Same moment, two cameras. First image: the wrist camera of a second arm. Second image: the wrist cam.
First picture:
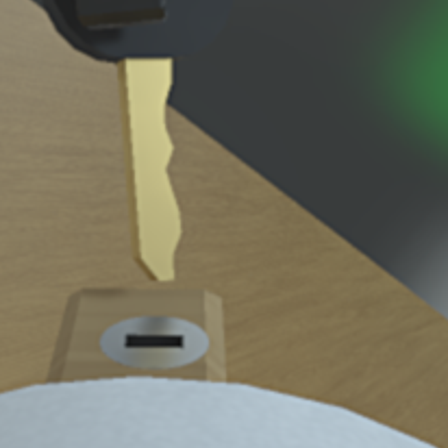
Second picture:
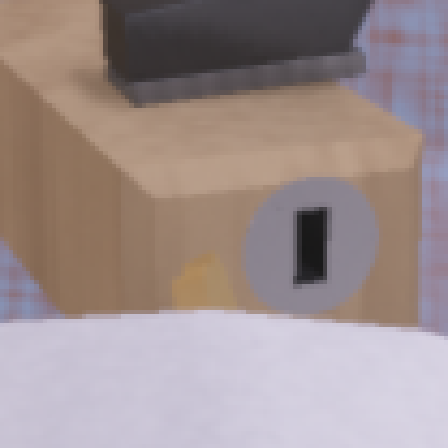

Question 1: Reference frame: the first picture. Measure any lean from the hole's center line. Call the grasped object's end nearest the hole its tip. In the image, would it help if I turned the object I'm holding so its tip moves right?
No
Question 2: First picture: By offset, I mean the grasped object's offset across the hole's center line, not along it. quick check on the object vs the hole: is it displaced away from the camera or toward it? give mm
away from the camera, 10.5 mm
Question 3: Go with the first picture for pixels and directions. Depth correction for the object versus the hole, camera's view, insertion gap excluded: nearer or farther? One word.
nearer
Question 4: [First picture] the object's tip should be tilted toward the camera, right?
no
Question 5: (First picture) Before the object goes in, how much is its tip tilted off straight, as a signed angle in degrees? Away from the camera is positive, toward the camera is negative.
-21°
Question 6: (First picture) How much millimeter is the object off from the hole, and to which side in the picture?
0.9 mm to the right
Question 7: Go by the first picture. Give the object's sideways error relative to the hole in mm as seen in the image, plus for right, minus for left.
+0.9 mm
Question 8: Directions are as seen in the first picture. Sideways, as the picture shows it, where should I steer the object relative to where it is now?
Further left
